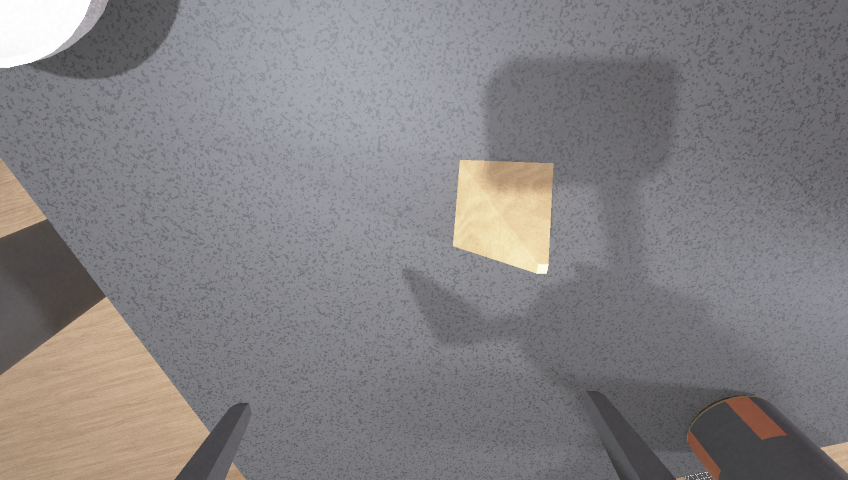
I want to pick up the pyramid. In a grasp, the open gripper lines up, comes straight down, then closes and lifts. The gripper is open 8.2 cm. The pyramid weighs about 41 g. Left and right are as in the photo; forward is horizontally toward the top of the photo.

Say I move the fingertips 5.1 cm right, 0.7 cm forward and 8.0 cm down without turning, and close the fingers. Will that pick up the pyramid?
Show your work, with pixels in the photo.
Open fingertips: (438, 241) and (625, 236)
Their height above the table: 5.2 cm
Way in: clear.
The fingers overlap it by 2.2 cm from their tips.
Width at the pads: 1.7 cm
Once gripped, the pads press on it about 20° from head-on.
Weight: about 41 g
Center of mass: (509, 219), 0.3 cm horizontally from the middle of where it's gripped
The pads can hold that.
Answer: Yes

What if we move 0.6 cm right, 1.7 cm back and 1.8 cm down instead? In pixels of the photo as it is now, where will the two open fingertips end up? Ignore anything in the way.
(302, 400) and (568, 391)

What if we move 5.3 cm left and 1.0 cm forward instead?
(5, 382) and (366, 370)
